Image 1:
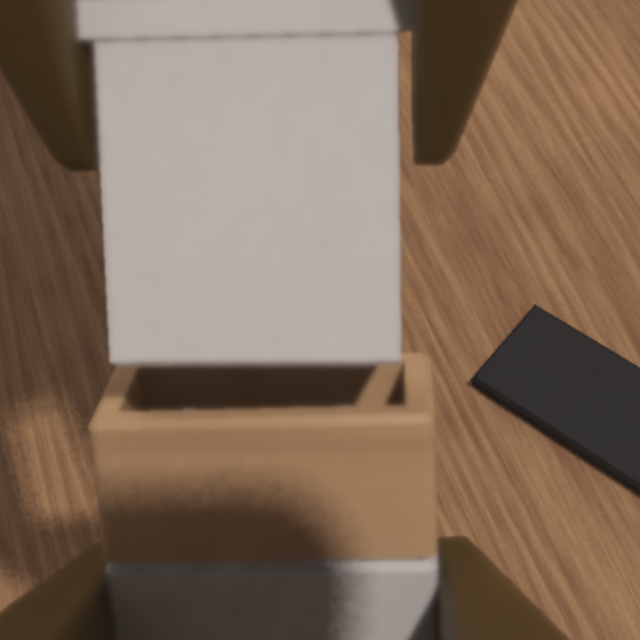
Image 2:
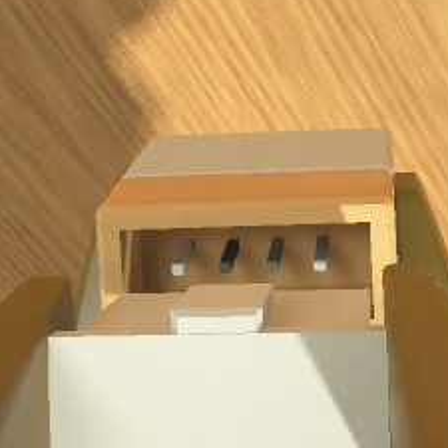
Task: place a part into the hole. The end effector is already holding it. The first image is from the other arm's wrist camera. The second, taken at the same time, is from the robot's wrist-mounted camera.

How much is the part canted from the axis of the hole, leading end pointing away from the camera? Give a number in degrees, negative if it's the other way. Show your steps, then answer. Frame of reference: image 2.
If it were straight, the part would be seen about 19° from end-on
It's seen about 10° from end-on
Its rear end leans 19 - 10 = 9° toward the camera, so its leading end points away from the camera
So: 9
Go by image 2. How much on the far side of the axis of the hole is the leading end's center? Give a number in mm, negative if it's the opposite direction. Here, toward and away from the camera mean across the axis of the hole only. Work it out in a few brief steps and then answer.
Image 2: leading end at [246, 336], hole at [246, 274]
Image 1: leading end at [259, 354], hole at [265, 385]
Let g be the gap along the axis, d the offset away from image 2's camera, and s the offset to the right in image 2
s ≈ 1.1 mm
In image 2 it looks 3.5 mm out along the axis: 0.29 g + 0.96 d - 0.02 s = 3.5
In image 1 it looks 1.6 mm out along the axis: 0.91 g - 0.37 d - 0.17 s = 1.6
Solving: g = 3.1 mm, d = 2.7 mm
So: 2.7
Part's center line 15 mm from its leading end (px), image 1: [251, 70]
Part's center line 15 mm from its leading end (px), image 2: [224, 382]
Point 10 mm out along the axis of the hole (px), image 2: [230, 324]
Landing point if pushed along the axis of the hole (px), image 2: [251, 320]
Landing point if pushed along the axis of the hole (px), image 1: [263, 407]
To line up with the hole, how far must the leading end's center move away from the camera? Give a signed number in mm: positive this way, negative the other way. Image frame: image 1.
3.0
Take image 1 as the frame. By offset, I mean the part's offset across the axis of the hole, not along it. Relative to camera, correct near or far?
Far
